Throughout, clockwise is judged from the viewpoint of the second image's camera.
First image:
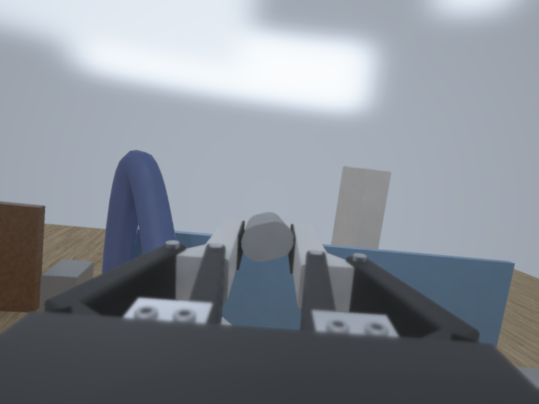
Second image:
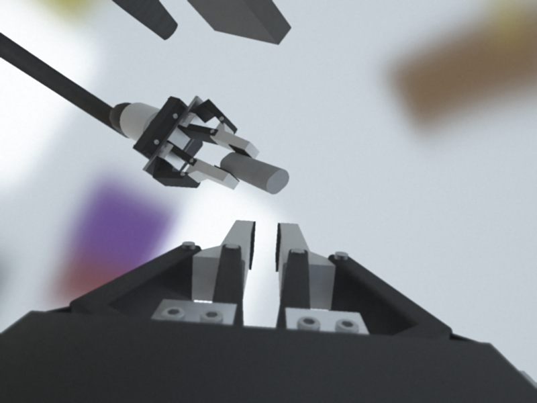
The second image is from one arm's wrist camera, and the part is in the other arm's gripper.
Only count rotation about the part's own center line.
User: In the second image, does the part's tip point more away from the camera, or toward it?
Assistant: Toward

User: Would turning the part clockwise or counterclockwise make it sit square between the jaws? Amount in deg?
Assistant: 16 degrees counterclockwise
